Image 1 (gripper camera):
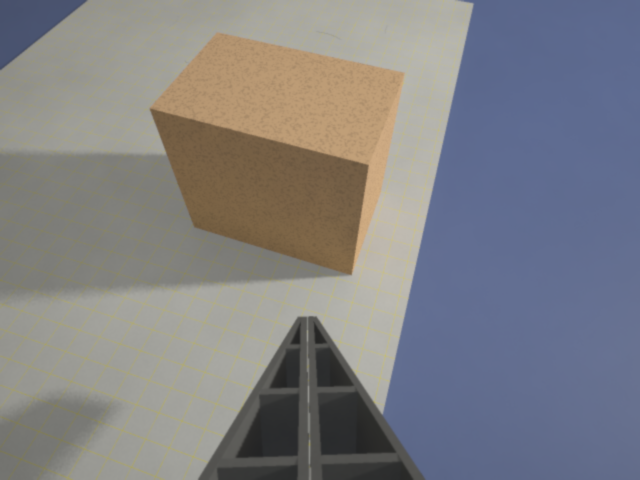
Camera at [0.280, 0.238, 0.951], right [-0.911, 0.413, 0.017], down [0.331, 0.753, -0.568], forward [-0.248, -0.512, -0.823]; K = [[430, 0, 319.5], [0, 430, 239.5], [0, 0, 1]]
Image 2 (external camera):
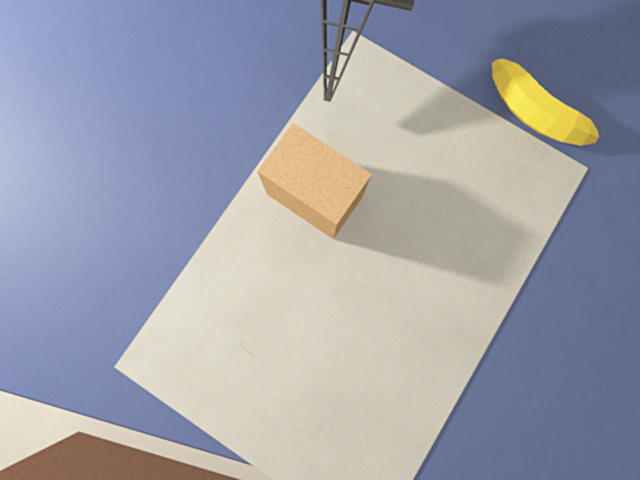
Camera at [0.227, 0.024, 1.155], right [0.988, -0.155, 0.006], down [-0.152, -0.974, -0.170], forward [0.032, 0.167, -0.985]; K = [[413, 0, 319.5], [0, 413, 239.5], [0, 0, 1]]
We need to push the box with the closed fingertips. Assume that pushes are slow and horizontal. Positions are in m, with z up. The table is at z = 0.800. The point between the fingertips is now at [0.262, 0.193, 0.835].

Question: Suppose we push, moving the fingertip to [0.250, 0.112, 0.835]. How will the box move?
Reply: It slides, and turns clockwise by about 30° (seen from above).
